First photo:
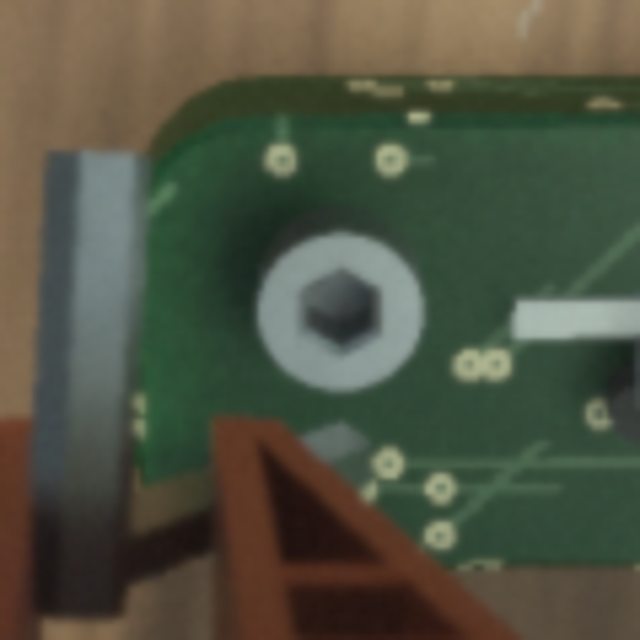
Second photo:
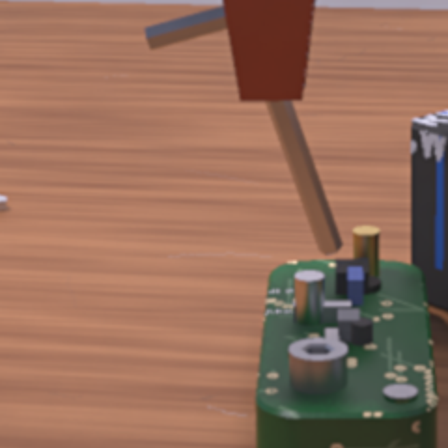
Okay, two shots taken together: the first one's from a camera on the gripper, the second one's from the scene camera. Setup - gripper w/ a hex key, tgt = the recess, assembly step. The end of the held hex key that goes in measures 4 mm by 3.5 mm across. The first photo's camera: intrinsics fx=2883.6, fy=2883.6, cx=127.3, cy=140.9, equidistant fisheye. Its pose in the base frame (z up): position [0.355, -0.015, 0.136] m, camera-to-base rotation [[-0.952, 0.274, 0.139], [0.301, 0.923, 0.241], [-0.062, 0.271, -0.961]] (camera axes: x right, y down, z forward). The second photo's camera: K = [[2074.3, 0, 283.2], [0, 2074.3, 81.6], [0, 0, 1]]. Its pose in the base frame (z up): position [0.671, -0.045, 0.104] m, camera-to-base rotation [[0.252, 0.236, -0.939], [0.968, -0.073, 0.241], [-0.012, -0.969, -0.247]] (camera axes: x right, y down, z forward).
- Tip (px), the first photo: (342, 460)
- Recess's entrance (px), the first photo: (340, 313)
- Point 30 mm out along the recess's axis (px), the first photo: (345, 518)
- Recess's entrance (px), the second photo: (318, 348)
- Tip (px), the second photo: (331, 249)
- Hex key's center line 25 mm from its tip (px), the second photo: (284, 117)
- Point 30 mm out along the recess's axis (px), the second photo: (316, 170)
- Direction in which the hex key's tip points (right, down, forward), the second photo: [0.30, 0.84, 0.45]
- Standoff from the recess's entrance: 17 mm
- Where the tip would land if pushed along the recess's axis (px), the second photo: (332, 349)
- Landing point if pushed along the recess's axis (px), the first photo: (339, 350)
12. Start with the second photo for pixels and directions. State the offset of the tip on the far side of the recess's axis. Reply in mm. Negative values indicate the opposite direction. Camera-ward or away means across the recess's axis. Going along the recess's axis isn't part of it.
0
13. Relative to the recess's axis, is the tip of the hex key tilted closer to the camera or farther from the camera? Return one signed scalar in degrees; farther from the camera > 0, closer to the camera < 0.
14
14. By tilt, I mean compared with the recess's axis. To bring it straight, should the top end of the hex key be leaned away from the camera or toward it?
Lean it 14 degrees away from the camera.
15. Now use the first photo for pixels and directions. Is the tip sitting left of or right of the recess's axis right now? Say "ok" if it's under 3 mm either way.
ok
